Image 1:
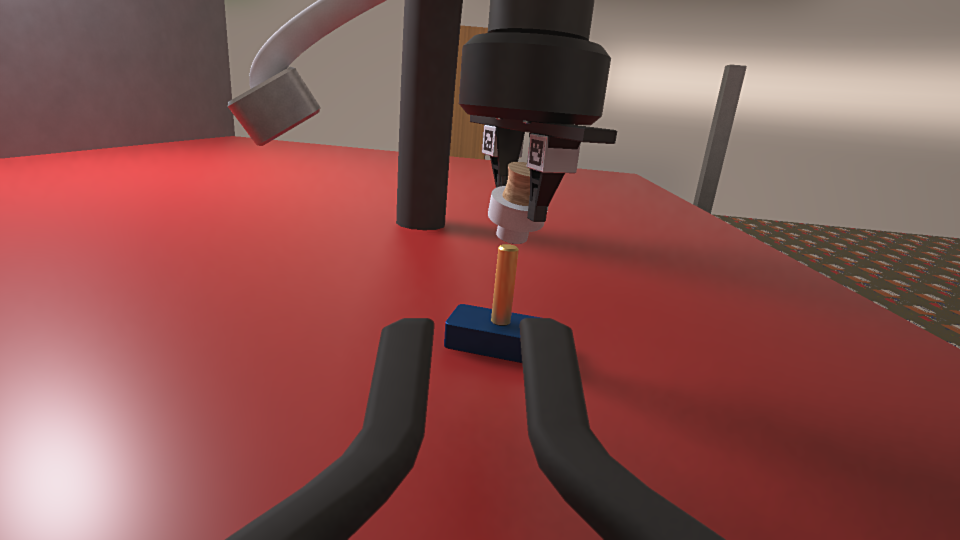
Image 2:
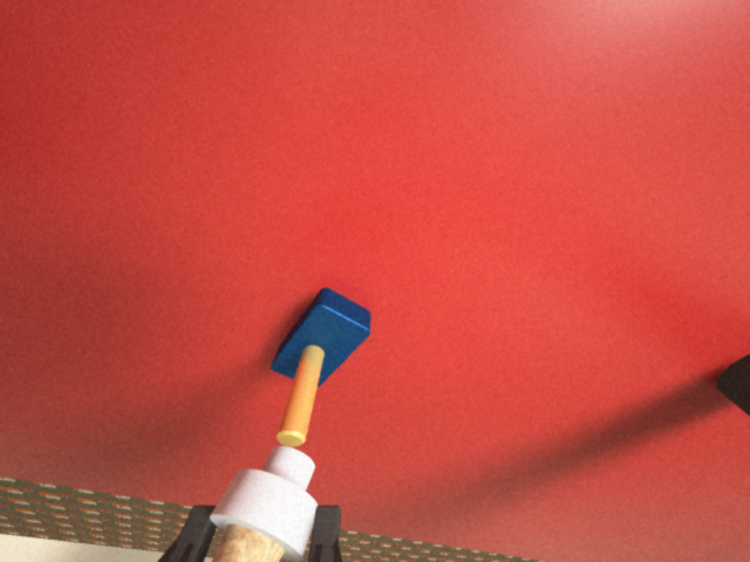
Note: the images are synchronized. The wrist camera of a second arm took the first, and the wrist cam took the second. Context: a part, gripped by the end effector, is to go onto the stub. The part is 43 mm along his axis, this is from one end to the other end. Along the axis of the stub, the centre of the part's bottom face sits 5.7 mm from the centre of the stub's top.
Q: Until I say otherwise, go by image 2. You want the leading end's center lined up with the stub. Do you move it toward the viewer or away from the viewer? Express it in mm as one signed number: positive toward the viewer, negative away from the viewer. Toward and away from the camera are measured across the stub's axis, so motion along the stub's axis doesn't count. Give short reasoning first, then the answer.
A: Image 2: leading end at [293, 458], stub at [290, 440]
Image 1: leading end at [511, 236], stub at [508, 246]
Let g be the gap along the axis, d the offset away from image 2's camera, and s the offset to the right in image 2
s ≈ 3.1 mm
In image 2 it looks 5.9 mm out along the axis: 0.91 g + 0.42 d - 0.01 s = 5.9
In image 1 it looks 1.2 mm across the axis (right is positive): 0.98 d - 0.18 s = 1.2
Solving: g = 5.7 mm, d = 1.8 mm
Answer: +1.8
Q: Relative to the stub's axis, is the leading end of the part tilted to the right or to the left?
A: right
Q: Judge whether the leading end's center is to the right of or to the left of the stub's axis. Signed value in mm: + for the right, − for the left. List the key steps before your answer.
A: Leading end at [293, 458], stub at [290, 440]
Gap along the axis ≈ 5.7 mm
Pushed straight on, it lands at [297, 444]
Its miss has a component of 7.4 px to the right
Scale that way ≈ 2.38 px/mm
Offset = 7.4 / 2.38 = 3.1 mm
Answer: +3.1
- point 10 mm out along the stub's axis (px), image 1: [510, 230]
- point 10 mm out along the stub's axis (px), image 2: [283, 467]
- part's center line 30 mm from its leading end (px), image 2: [246, 558]
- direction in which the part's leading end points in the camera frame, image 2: [0.24, -0.52, 0.82]
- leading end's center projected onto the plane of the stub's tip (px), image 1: [510, 245]
